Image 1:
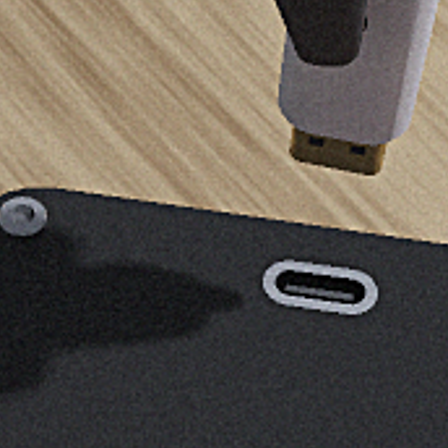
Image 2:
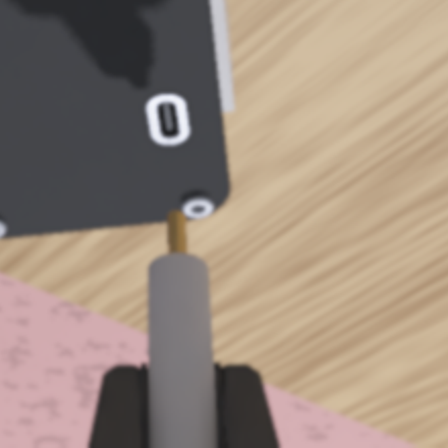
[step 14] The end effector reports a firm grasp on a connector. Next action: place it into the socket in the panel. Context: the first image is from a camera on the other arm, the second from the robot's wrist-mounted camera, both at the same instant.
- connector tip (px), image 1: [335, 159]
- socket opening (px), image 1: [320, 287]
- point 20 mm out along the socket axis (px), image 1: [346, 146]
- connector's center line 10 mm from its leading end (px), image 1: [349, 82]
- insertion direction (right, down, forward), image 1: [-0.05, 0.51, 0.86]
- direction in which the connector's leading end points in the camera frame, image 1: [-0.04, 0.47, 0.88]
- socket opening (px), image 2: [168, 119]
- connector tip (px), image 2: [176, 227]
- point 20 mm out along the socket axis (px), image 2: [178, 242]
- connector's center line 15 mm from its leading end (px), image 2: [180, 335]
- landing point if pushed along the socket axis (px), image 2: [167, 116]
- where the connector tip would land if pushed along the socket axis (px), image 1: [312, 286]

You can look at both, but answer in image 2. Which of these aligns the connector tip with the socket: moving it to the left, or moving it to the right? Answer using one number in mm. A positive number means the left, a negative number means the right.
0

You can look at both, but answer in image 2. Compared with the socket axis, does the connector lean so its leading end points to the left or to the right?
right
